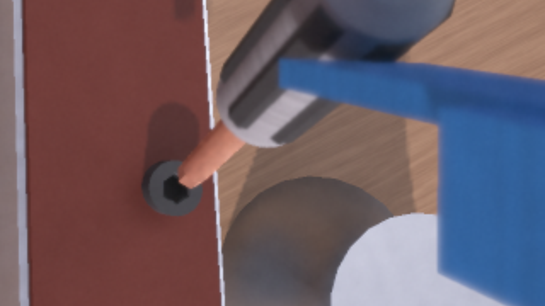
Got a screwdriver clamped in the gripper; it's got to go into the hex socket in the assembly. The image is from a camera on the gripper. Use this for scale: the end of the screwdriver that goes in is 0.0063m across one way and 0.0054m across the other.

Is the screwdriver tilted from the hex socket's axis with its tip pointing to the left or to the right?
Right
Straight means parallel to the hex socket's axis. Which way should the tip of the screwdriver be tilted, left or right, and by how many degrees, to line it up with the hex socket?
Left, 5 degrees
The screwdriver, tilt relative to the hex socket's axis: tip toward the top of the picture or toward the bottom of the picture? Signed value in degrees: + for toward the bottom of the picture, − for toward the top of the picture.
10
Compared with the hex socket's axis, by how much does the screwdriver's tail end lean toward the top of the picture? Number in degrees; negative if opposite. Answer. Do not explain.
10
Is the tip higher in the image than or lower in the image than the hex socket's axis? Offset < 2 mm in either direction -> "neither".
Higher
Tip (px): [189, 175]
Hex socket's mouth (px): [175, 188]
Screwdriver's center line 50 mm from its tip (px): [233, 130]
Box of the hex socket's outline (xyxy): [163, 174, 187, 201]
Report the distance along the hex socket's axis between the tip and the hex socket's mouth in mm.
Unclear from nearly end-on: about 9 to 39 mm. A side view would help.
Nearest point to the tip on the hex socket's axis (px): [191, 190]
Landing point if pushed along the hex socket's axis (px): [173, 174]
